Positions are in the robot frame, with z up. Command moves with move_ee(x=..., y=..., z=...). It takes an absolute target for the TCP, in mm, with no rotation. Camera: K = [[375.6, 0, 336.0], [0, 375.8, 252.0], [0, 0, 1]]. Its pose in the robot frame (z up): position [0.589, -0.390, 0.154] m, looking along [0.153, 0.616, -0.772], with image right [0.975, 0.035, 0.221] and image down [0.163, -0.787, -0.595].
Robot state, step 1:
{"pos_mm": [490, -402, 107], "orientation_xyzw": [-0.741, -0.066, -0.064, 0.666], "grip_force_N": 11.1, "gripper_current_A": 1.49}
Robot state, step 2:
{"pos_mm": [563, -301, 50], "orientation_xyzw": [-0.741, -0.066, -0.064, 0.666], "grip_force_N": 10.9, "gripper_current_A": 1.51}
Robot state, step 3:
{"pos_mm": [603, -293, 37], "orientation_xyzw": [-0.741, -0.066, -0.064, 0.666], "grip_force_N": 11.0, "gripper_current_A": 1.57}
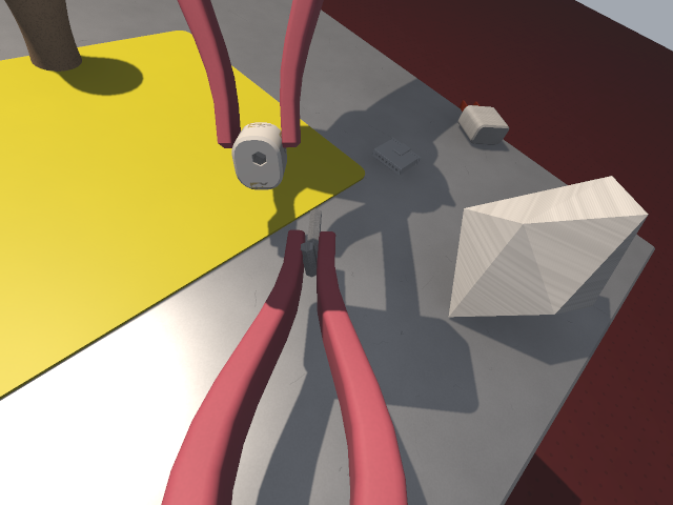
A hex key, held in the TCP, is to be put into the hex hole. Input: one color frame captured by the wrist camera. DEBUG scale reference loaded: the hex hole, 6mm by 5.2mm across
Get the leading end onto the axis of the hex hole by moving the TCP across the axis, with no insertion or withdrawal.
move_ee(x=575, y=-288, z=56)
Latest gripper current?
1.57 A
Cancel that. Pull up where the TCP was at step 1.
[490, -402, 107]
